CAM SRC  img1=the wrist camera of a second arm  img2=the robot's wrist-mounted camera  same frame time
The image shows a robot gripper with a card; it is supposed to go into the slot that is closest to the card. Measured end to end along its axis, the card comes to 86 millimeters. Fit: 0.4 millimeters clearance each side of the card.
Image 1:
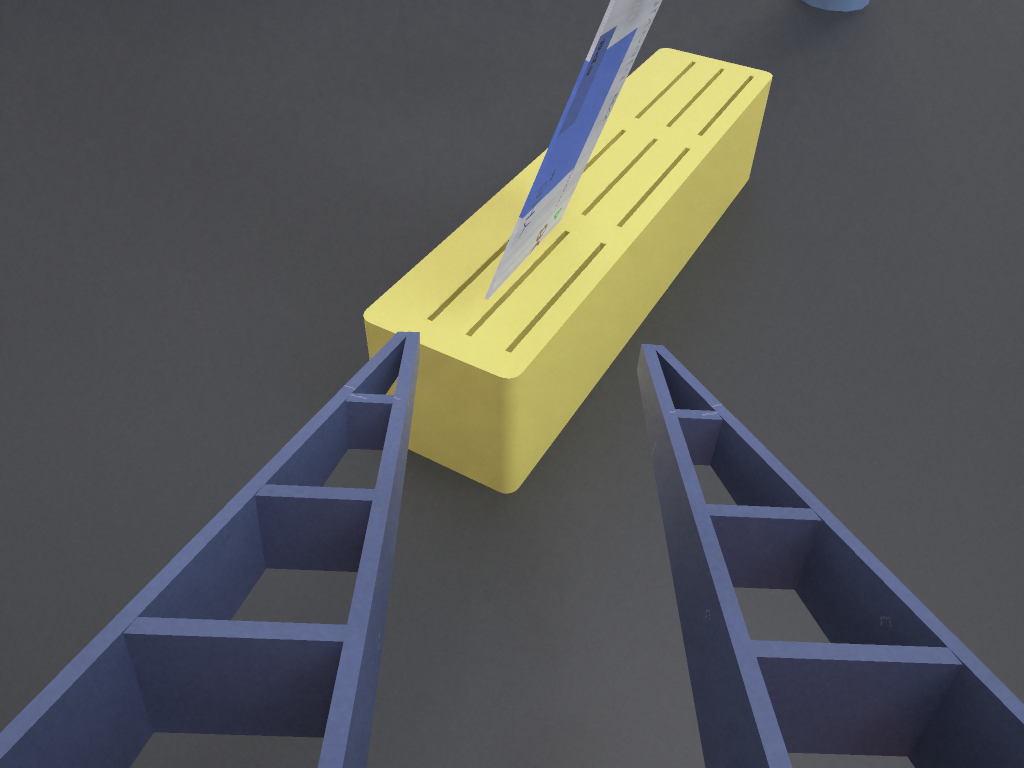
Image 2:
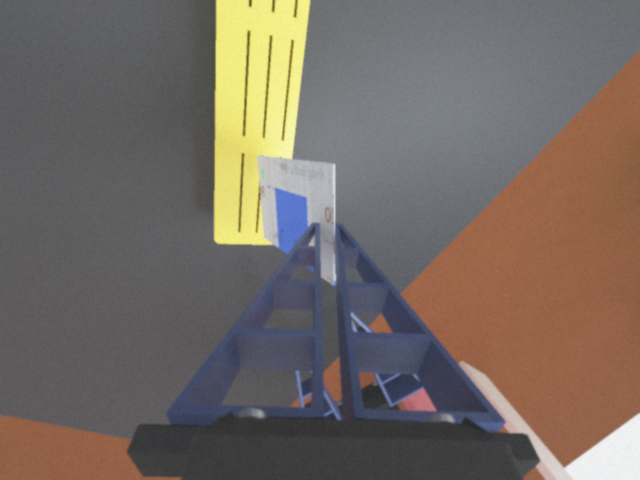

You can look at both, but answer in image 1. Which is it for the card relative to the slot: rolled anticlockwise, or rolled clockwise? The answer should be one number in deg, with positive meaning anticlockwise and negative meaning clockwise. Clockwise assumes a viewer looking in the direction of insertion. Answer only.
6

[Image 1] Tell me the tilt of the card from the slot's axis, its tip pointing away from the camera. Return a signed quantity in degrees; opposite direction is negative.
-3

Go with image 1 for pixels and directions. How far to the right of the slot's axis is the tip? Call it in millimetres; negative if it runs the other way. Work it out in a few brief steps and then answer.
Tip at (525, 256), slot at (521, 279)
Gap along the axis ≈ 6.9 mm
Pushed straight in, it lands at (525, 277)
Its miss has a component of 3.8 px to the right
Scale that way ≈ 3.62 px/mm
Offset = 3.8 / 3.62 = 1.0 mm
Answer: 1.0

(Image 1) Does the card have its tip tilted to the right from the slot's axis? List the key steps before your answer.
Tip at (525, 256)
50 mm back along its center line: (600, 87)
If it were straight, that would be at (530, 78)
The difference has a component of 71.0 px to the right
At about 4.3 px/mm, that's 71.0 / 4.3 = 16.5 mm
Its tail end leans asin(16.5 / 50) = 19° that way, so its tip points to the left
Answer: No

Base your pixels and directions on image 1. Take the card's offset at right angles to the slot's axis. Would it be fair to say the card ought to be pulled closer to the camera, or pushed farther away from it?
pulled

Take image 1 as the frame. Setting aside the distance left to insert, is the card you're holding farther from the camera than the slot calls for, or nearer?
Farther

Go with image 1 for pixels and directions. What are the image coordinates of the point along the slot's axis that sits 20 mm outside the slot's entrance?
(522, 217)

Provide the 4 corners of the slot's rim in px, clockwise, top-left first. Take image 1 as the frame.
(563, 231), (568, 232), (472, 334), (466, 332)

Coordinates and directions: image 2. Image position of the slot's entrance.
(259, 196)

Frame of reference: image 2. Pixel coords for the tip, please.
(261, 198)

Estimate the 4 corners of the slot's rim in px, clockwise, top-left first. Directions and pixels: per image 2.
(260, 156), (263, 156), (257, 232), (255, 232)

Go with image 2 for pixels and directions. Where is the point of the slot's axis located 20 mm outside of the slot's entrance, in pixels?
(261, 207)

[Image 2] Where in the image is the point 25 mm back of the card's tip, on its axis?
(276, 204)

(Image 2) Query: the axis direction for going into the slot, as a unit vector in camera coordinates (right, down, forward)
[-0.25, -0.46, 0.85]

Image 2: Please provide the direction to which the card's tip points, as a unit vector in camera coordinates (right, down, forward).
[-0.52, -0.26, 0.82]

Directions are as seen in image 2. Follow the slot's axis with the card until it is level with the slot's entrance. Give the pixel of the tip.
(260, 194)
